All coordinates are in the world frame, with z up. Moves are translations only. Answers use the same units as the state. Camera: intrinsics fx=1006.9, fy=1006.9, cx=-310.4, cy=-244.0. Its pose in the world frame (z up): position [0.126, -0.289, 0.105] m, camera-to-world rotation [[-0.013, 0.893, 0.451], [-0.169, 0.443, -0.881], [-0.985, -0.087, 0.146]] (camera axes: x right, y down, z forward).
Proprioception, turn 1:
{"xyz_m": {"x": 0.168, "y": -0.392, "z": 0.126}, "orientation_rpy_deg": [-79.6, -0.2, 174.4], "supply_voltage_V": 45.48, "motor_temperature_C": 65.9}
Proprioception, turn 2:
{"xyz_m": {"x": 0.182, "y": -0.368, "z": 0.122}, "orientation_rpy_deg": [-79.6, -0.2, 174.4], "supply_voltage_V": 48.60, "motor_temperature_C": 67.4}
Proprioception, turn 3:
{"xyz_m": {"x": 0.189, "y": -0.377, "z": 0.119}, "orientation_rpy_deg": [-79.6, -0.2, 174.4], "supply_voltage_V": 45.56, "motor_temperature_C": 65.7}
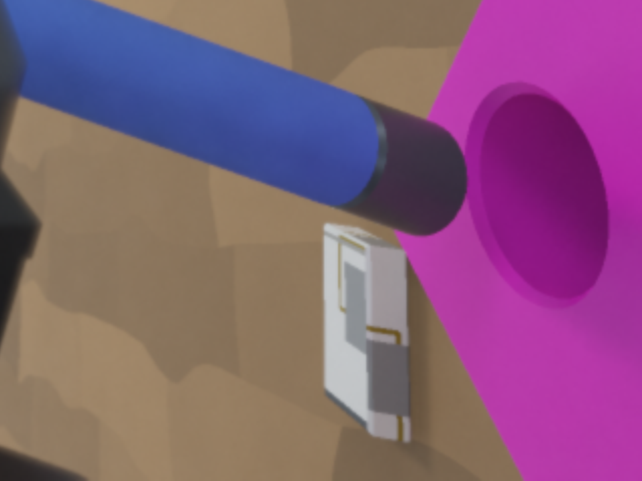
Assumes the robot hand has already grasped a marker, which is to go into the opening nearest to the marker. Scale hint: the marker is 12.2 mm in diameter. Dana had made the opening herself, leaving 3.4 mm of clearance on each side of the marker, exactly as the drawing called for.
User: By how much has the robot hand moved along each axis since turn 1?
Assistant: {"x": 0.021, "y": 0.015, "z": -0.007}

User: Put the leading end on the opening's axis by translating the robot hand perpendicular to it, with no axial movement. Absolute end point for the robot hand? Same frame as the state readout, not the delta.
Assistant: {"x": 0.183, "y": -0.372, "z": 0.119}
